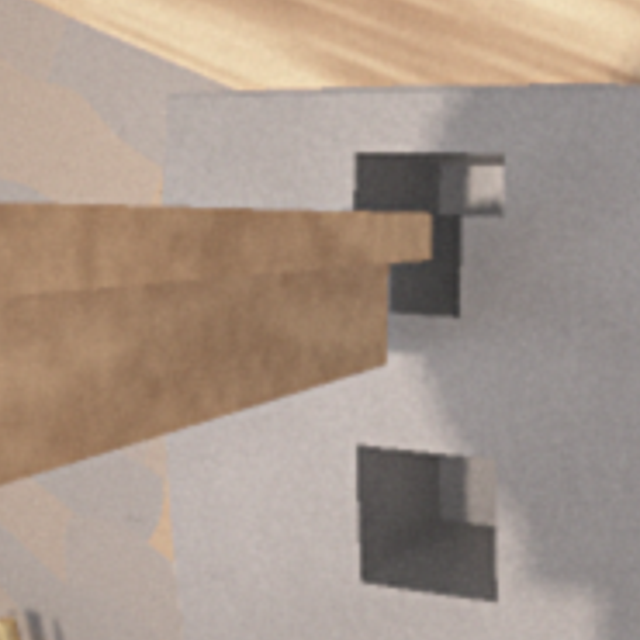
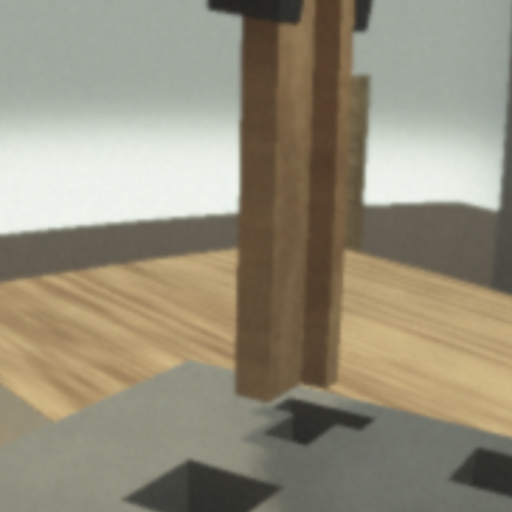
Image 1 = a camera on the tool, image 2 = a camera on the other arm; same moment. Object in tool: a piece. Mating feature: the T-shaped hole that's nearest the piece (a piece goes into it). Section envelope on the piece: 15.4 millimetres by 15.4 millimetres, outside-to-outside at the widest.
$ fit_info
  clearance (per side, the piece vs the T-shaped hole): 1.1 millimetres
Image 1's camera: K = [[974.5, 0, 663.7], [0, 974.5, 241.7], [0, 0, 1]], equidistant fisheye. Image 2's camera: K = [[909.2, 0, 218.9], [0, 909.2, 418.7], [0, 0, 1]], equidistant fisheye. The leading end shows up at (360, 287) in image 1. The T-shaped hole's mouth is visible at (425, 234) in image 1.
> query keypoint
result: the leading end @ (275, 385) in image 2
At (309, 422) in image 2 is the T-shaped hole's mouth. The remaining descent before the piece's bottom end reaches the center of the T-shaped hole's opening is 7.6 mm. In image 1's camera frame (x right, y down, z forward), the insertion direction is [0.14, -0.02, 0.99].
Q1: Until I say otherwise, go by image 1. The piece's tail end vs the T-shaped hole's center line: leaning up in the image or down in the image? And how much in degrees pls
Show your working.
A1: Leading end at (360, 287)
30 mm back along its center line: (185, 310)
If it were straight, that would be at (189, 313)
The difference has a component of 3.1 px up in the image
At about 13.46 px/mm, that's 3.1 / 13.46 = 0.2 mm
Its tail end leans asin(0.2 / 30) = 0° that way
Answer: 0 degrees

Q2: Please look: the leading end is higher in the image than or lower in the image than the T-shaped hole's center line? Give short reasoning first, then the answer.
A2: Leading end at (360, 287), T-shaped hole at (425, 234)
Gap along the axis ≈ 7.6 mm
Pushed straight in, it lands at (390, 283)
Its miss has a component of 45.1 px down in the image
Scale that way ≈ 9.23 px/mm
Offset = 45.1 / 9.23 = 4.9 mm
Answer: Lower

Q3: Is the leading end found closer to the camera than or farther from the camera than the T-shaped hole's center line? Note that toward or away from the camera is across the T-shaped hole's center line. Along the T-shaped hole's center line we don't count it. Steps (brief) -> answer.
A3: Image 1: leading end at (360, 287), T-shaped hole at (425, 234)
Image 2: leading end at (275, 385), T-shaped hole at (309, 422)
Let g be the gap along the axis, d the offset away from image 1's camera, and s the offset downward in image 1
s ≈ 4.9 mm
In image 1 it looks 6.9 mm out along the axis: 0.38 g + 0.92 d - 0.06 s = 6.9
In image 2 it looks 5.8 mm out along the axis: 0.92 g + 0.13 d - 0.36 s = 5.8
Solving: g = 7.6 mm, d = 4.7 mm
Answer: Farther
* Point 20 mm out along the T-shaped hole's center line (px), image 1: (340, 237)
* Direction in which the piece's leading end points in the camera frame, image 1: [0.15, -0.02, 0.99]
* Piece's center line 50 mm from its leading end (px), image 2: (284, 78)
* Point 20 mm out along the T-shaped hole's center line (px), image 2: (315, 310)
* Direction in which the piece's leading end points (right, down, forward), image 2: [-0.01, 0.93, 0.37]
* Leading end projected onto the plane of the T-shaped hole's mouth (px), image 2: (273, 427)

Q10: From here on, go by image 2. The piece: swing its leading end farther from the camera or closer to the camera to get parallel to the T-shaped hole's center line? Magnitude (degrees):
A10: Farther, 1 degree
